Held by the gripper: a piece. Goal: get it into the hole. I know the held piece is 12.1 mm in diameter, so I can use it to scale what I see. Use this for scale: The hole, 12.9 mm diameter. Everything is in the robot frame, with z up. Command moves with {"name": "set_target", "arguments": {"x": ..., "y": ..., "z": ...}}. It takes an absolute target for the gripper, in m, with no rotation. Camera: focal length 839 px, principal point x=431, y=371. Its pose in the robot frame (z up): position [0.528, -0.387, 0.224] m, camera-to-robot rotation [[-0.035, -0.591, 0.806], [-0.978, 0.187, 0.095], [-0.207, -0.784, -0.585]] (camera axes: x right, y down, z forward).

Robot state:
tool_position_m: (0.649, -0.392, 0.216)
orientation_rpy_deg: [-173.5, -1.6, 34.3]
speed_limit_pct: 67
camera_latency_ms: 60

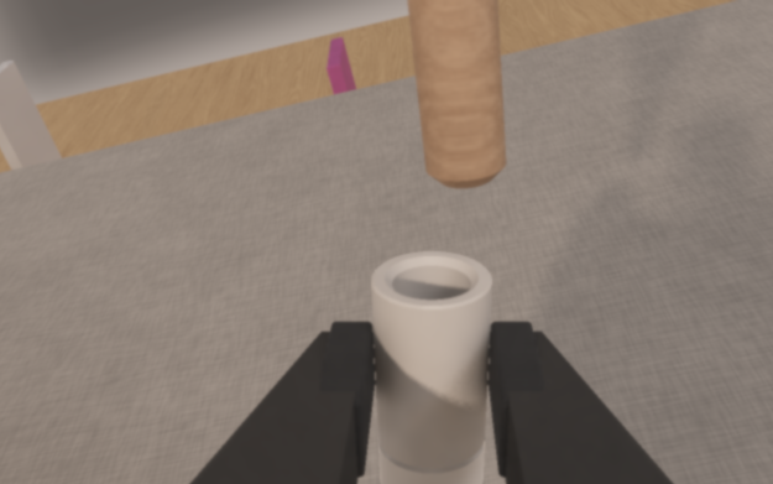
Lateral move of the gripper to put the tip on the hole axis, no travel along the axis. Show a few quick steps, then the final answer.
Now at (0.649, -0.392, 0.216)
Move by (0.001, 0.005, 0.001)
x: 0.649 + 0.001 = 0.650
y: -0.392 + 0.005 = -0.387
z: 0.216 + 0.001 = 0.217
Answer: {"name": "set_target", "arguments": {"x": 0.650, "y": -0.387, "z": 0.217}}
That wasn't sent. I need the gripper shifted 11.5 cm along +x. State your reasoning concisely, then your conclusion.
Now at (0.649, -0.392, 0.216)
Move by (0.115, 0.000, 0.000)
x: 0.649 + 0.115 = 0.764
y: -0.392 + 0.000 = -0.392
z: 0.216 + 0.000 = 0.216
Answer: {"name": "set_target", "arguments": {"x": 0.764, "y": -0.392, "z": 0.216}}
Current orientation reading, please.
[-173.5, -1.6, 34.3]
